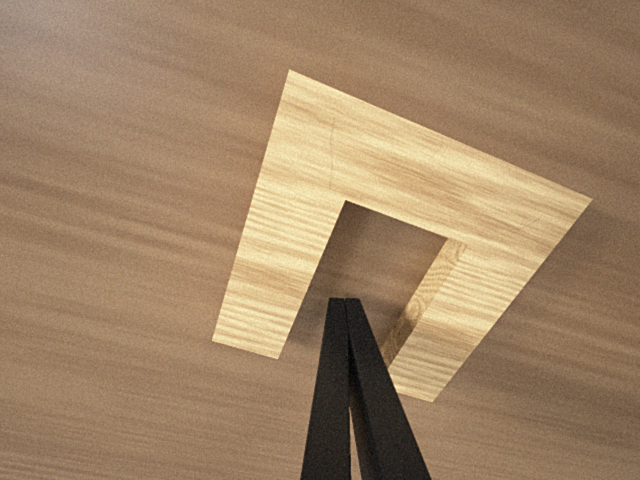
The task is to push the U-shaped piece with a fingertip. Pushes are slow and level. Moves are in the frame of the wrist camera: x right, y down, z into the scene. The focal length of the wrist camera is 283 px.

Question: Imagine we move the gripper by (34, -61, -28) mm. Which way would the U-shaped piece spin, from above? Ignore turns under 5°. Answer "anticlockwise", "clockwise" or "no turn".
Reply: no turn
